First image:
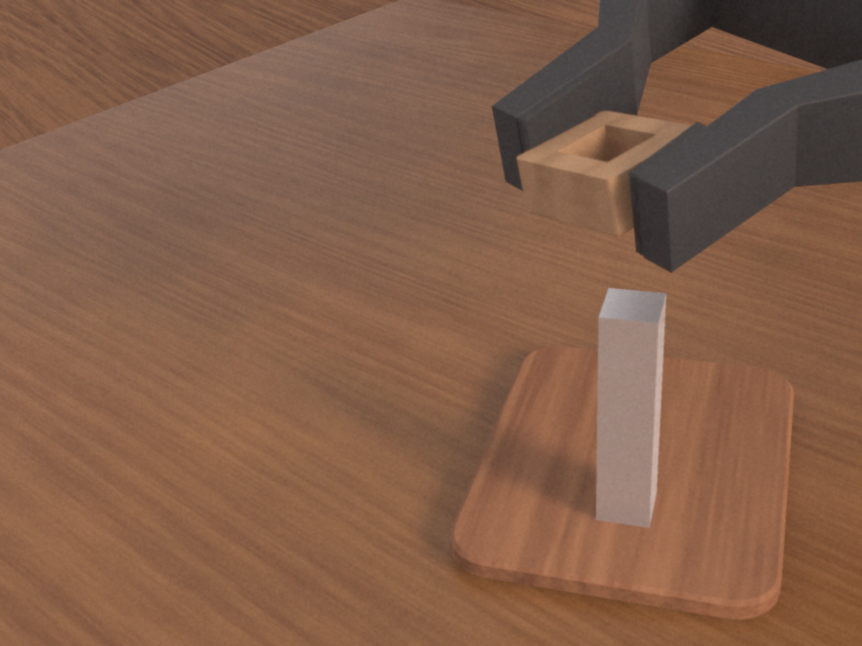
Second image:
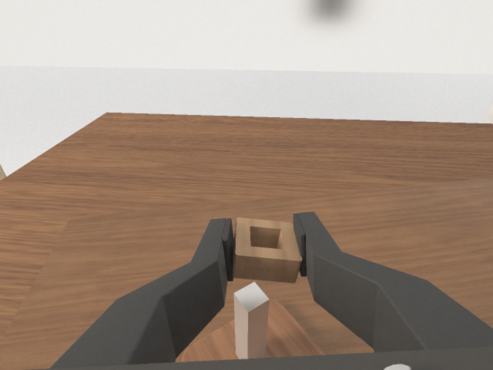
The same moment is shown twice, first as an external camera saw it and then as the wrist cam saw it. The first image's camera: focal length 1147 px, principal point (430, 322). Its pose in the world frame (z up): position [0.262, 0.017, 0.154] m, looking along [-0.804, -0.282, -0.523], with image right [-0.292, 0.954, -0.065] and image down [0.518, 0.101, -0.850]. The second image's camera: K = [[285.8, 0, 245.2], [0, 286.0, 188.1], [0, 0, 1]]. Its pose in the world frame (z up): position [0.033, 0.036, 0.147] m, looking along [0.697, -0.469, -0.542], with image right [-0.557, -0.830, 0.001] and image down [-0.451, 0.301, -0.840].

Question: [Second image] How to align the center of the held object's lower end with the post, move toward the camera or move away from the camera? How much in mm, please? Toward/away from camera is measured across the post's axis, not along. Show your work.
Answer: The second image: leading end at (262, 259), post at (251, 296)
The first image: leading end at (614, 197), post at (632, 305)
Let g be the gap along the axis, d the offset away from the second image's camera, and s the offset to the right in the second image
s ≈ 3.7 mm
In the second image it looks 12.6 mm out along the axis: 0.6 g + 0.8 d - 0.02 s = 12.6
In the first image it looks 17.7 mm out along the axis: 0.86 g - 0.36 d + 0.36 s = 17.7
Solving: g = 19.5 mm, d = 1.2 mm
Final answer: 1.2 mm toward
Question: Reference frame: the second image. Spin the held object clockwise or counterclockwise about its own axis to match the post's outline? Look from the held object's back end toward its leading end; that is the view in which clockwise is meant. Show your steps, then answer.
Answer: Across its leading end, its midline runs from (232, 256) to (291, 261)
Matched to the post, that would run from (237, 268) to (284, 250)
So it's rolled about 34° clockwise
Final answer: Counterclockwise
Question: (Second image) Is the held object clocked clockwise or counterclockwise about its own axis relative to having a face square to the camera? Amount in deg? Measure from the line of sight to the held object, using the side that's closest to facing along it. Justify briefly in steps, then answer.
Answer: Across its leading end, its midline runs from (232, 256) to (291, 261)
Square to the camera, that would run from (233, 252) to (291, 265)
So it's rolled about 11° counterclockwise
Final answer: 11° counterclockwise
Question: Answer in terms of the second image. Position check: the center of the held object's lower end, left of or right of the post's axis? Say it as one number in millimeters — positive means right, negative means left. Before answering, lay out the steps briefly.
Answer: Leading end at (262, 259), post at (251, 296)
Gap along the axis ≈ 19.6 mm
Pushed straight on, it lands at (260, 293)
Its miss has a component of 9.2 px right
Scale that way ≈ 2.52 px/mm
Offset = 9.2 / 2.52 = 3.7 mm
Final answer: 3.7
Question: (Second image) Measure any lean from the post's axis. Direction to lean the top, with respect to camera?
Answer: Toward the camera.
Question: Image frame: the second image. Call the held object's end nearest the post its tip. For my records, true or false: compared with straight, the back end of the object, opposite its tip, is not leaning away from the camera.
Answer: False
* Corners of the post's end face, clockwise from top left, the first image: (608, 288), (666, 293), (658, 323), (598, 317)
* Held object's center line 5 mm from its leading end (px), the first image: (610, 170)
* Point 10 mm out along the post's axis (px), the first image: (634, 254)
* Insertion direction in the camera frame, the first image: [0.07, 0.85, 0.52]
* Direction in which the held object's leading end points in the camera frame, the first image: [0.22, 0.85, 0.48]
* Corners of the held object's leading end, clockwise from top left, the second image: (233, 238), (287, 243), (296, 284), (231, 278)
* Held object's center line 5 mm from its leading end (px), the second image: (264, 248)
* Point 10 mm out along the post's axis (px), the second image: (251, 279)
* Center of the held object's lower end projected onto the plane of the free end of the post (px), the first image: (612, 299)
